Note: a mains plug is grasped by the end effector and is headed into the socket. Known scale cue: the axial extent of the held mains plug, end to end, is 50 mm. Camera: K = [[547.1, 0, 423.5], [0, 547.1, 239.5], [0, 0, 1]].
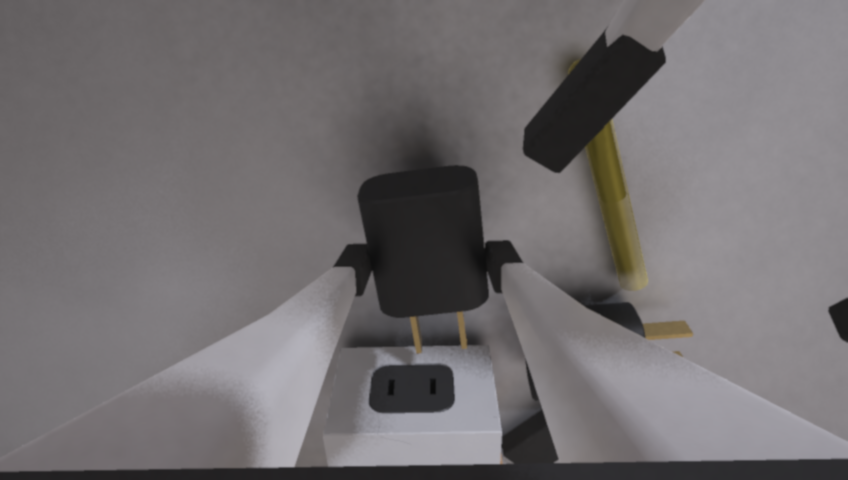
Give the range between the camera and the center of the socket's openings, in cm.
17.3 cm
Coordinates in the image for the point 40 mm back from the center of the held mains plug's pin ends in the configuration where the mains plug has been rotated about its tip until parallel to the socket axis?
(439, 220)
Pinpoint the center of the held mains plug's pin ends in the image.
(441, 345)
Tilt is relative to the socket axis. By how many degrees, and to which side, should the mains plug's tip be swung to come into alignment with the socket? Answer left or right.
5.9 degrees, left
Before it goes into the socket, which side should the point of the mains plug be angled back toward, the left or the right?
It should be angled back toward the left.
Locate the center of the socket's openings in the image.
(412, 386)
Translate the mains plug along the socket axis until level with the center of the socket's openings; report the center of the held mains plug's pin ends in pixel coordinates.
(442, 392)
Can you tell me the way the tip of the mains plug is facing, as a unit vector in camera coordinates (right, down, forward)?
[0.13, 0.88, 0.45]
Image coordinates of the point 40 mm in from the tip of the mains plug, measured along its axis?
(422, 217)
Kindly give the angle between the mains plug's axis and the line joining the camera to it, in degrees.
52.4°
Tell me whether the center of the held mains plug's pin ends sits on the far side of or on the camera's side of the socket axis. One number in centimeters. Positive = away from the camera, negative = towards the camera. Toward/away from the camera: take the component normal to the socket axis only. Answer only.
-0.3
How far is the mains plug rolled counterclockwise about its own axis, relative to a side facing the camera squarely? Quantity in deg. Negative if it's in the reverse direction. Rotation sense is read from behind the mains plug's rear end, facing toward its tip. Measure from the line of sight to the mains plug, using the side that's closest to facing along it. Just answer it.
-4.2
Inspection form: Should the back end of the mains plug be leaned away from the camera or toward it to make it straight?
The back end should be leaned 3.2° toward the camera.
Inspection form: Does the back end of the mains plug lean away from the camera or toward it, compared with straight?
The back end leans 3.2° away from the camera.
